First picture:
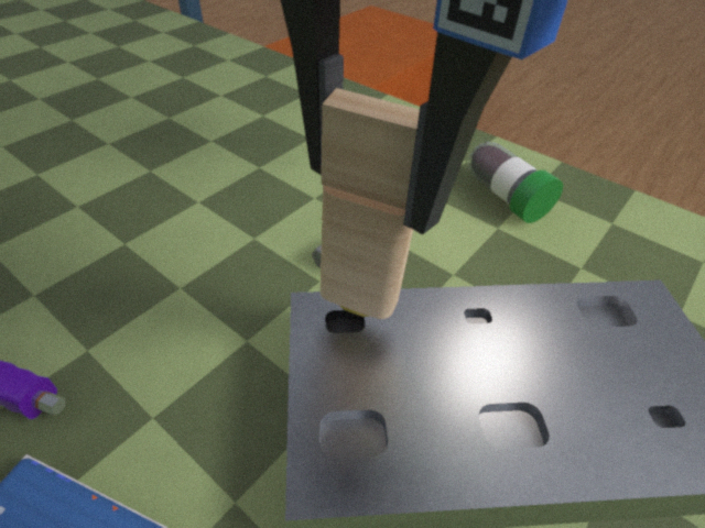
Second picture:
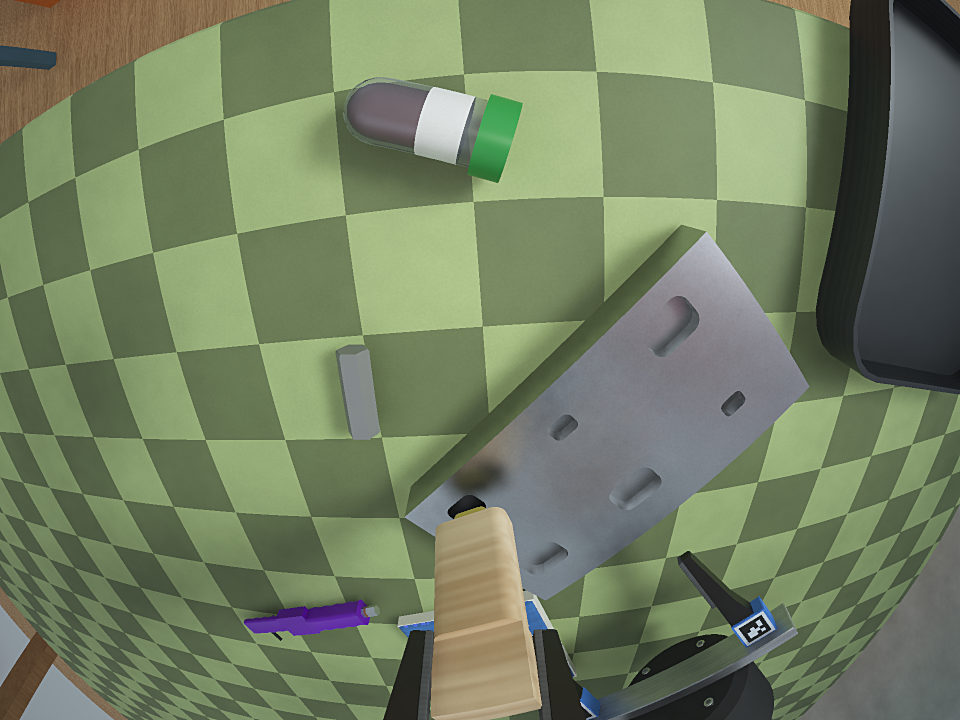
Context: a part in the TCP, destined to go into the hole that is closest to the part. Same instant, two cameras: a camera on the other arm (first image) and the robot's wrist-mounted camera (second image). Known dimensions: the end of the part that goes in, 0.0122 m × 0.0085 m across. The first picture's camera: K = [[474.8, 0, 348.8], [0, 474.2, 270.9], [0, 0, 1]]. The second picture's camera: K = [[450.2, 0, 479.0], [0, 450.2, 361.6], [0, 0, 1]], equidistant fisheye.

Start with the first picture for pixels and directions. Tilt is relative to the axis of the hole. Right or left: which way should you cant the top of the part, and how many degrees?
Left, 2 degrees

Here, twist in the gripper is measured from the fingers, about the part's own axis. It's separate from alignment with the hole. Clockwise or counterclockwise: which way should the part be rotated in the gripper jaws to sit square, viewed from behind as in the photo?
Clockwise

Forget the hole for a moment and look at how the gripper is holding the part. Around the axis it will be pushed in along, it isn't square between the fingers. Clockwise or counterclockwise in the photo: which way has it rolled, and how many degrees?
counterclockwise, 21 degrees

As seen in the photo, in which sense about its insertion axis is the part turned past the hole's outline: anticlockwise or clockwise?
clockwise

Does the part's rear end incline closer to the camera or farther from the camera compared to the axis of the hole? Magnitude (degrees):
closer, 3°

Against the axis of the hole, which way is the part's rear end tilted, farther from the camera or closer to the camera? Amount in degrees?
closer, 3°

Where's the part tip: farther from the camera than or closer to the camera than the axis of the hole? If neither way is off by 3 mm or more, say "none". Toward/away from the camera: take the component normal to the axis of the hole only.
none

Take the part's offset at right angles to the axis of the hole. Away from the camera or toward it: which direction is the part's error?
Away from the camera.
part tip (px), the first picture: x=358, y=304
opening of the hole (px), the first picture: x=345, y=321
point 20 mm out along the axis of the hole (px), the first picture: x=346, y=281
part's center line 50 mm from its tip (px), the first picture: x=372, y=184
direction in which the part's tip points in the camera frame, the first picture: [-0.06, 0.66, 0.75]
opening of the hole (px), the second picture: x=466, y=509
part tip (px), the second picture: x=473, y=518
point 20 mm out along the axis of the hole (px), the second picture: x=465, y=549
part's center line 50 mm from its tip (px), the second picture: x=482, y=643
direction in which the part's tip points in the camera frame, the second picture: [-0.06, -0.40, 0.92]
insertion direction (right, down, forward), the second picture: [0.00, -0.39, 0.92]
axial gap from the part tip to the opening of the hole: 8.2 mm
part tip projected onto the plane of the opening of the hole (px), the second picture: x=473, y=502
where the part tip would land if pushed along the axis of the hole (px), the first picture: x=357, y=319

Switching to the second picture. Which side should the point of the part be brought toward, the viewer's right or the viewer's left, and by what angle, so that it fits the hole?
The viewer's right, 3°

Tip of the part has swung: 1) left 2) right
1
